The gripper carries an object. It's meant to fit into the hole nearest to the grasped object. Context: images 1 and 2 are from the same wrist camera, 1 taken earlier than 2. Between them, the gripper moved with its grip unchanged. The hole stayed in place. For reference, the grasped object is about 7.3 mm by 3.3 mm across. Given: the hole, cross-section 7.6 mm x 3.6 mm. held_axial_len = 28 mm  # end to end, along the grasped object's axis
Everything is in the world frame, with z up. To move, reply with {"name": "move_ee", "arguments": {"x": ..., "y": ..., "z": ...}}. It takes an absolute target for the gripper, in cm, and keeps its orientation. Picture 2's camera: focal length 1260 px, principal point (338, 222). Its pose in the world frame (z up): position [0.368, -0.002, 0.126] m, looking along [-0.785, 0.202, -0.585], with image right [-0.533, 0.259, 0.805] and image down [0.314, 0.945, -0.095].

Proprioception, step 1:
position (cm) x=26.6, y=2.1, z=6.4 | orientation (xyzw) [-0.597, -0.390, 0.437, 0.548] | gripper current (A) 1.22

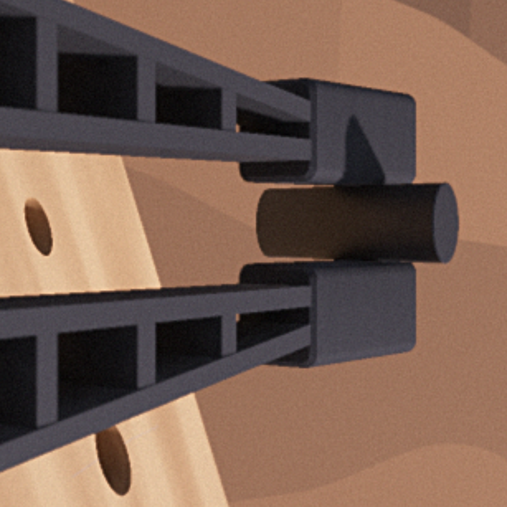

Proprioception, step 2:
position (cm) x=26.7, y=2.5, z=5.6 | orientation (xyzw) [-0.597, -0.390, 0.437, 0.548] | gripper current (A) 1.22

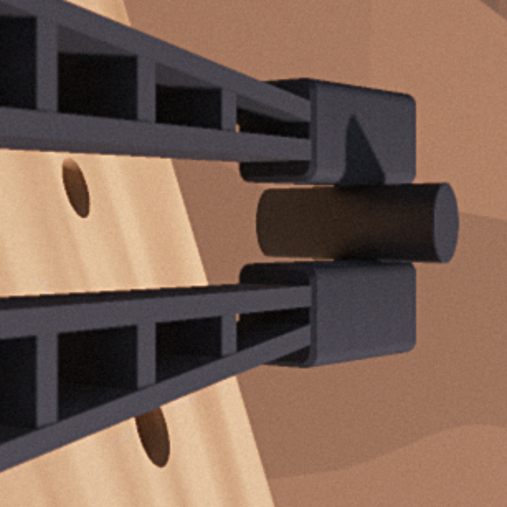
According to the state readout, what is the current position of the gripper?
x=26.7, y=2.5, z=5.6
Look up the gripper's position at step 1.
x=26.6, y=2.1, z=6.4
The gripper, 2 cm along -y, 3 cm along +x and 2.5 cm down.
{"name": "move_ee", "arguments": {"x": 29.7, "y": 0.5, "z": 3.1}}
